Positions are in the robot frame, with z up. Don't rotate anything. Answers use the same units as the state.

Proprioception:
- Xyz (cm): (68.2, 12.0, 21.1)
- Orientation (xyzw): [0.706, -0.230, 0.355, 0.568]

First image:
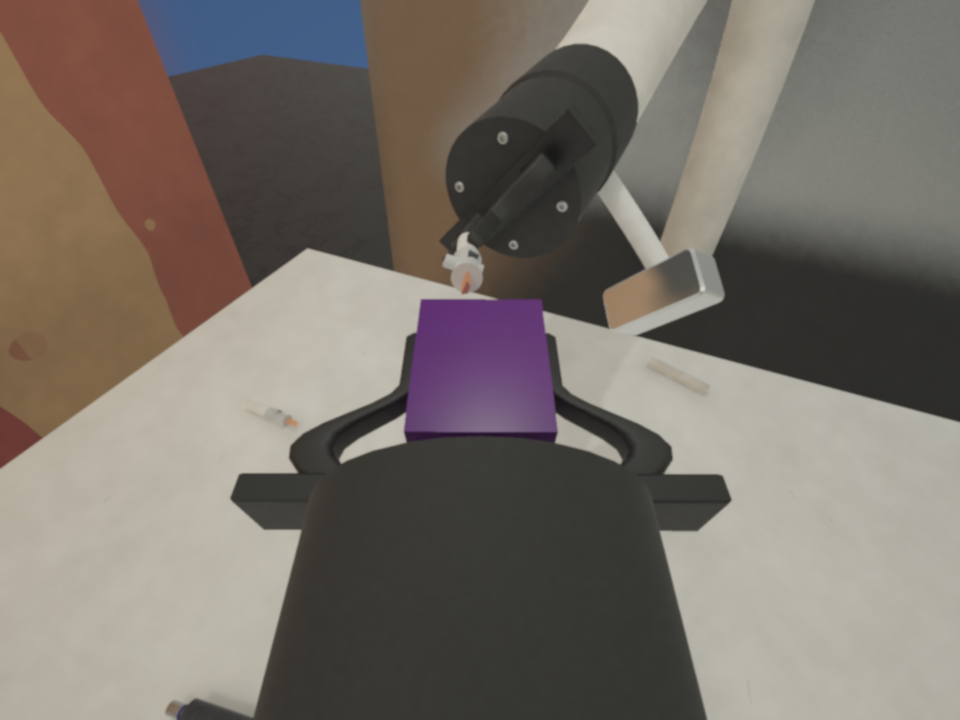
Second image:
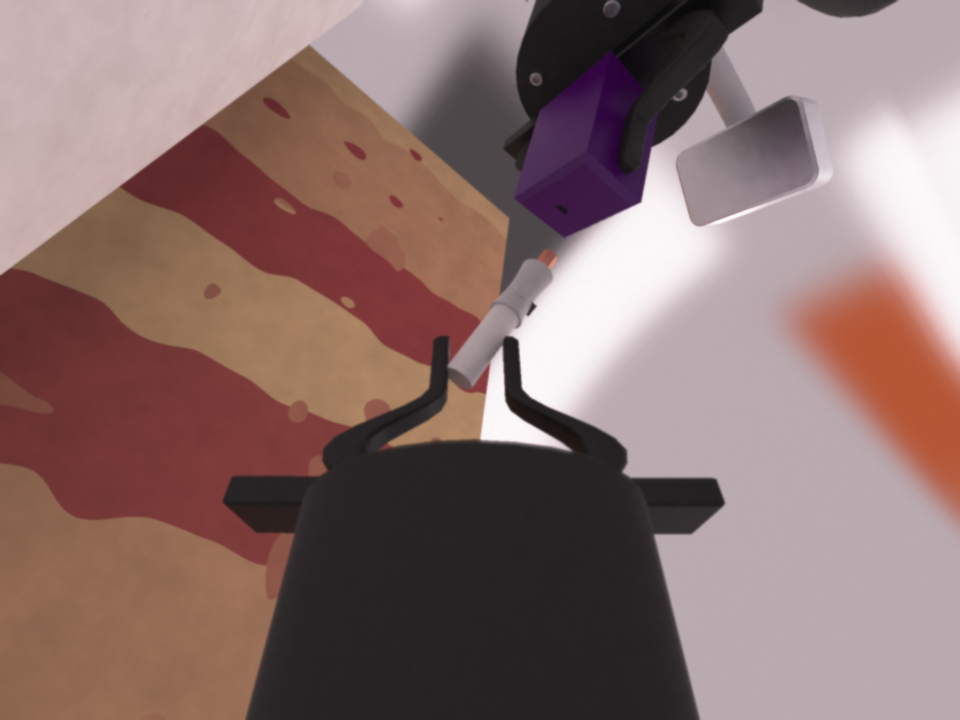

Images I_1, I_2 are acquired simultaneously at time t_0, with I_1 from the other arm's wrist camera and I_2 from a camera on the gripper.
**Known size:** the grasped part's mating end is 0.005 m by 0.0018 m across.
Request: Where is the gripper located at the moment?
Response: (68.2, 12.0, 21.1)
